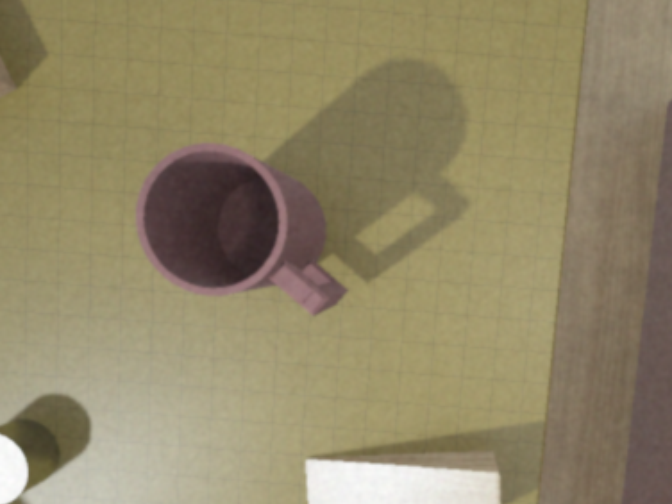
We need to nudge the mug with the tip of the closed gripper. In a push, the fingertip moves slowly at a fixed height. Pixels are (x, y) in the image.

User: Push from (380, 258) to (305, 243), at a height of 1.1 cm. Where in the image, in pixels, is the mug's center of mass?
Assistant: (258, 234)

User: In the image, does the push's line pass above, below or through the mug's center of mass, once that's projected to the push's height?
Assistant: Through it

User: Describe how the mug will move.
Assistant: It slides along with almost no turn.
